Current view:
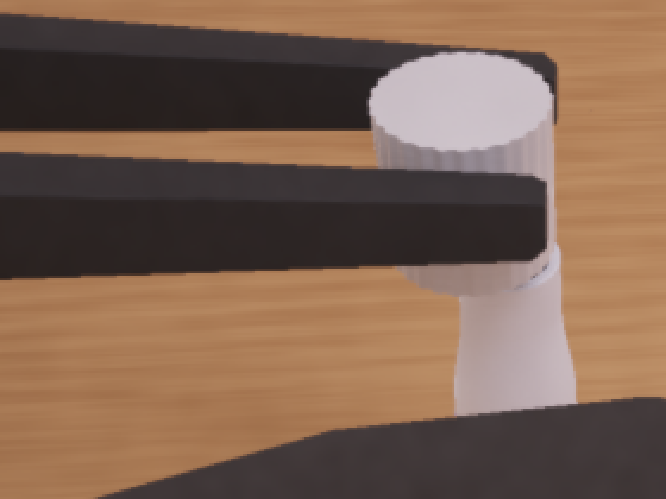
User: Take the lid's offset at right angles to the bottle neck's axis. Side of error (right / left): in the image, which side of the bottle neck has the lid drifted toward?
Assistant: Left
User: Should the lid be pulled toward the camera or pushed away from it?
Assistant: pushed
